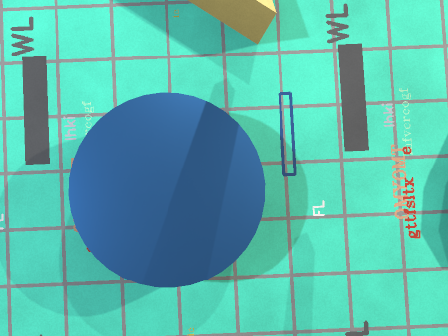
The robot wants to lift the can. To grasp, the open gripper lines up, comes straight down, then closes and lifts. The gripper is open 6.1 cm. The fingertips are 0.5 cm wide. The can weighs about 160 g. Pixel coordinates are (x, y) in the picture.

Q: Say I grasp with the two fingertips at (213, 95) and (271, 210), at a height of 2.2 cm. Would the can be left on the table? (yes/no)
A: yes
